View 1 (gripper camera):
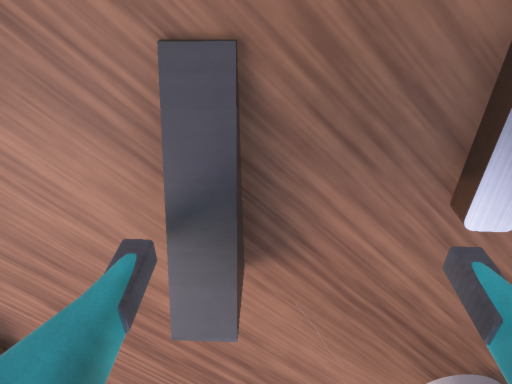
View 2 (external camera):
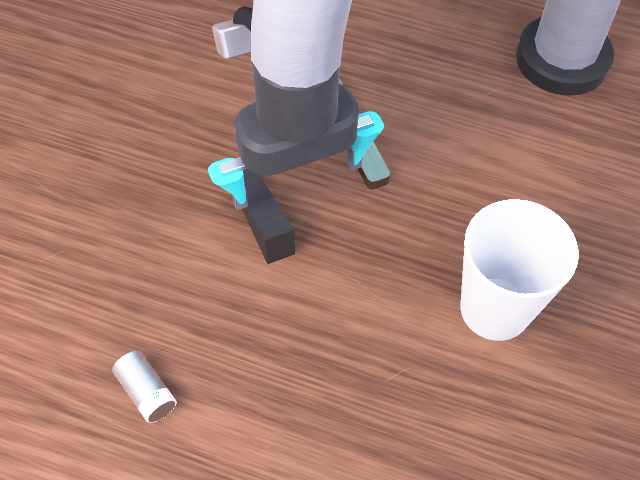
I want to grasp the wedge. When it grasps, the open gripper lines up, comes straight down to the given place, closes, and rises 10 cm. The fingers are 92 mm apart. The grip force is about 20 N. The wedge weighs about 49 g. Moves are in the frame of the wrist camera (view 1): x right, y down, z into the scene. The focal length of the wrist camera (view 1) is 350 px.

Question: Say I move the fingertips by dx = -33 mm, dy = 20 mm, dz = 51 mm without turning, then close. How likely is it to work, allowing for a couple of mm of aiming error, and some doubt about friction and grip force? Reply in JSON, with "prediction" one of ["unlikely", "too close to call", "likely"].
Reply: {"prediction": "too close to call"}

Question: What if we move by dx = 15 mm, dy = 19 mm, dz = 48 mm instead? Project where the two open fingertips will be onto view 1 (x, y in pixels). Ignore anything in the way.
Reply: (217, 275) and (419, 280)
